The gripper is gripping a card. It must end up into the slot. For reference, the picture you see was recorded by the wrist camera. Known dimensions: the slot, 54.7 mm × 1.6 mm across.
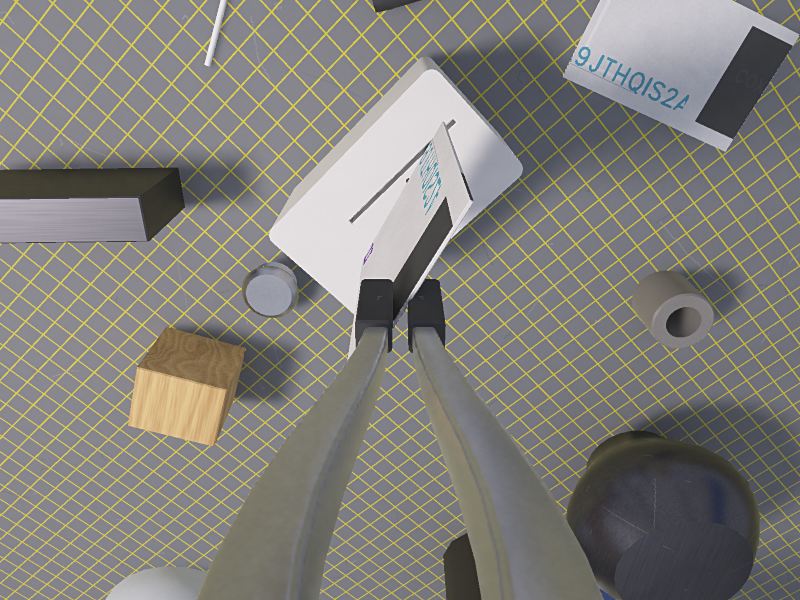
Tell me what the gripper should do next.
Turn the card 16° clockwise, as seen from its rear end. Then push it straight in.
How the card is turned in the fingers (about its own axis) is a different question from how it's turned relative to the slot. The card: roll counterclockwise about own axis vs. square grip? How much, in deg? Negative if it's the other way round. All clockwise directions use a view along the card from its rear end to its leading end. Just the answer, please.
-29
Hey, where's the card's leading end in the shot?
(401, 194)
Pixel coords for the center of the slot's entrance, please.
(400, 173)
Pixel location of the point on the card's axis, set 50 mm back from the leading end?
(401, 248)
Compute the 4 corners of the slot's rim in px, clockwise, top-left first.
(350, 219), (451, 120), (454, 123), (353, 222)
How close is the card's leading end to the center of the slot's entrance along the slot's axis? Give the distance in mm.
Can't tell exactly from nearly end-on: roughly 20 to 44 mm. A side view would help.
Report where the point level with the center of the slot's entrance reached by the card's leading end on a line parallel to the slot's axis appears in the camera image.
(401, 172)
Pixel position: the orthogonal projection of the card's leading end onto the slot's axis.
(401, 195)
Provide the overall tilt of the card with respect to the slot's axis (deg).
0°
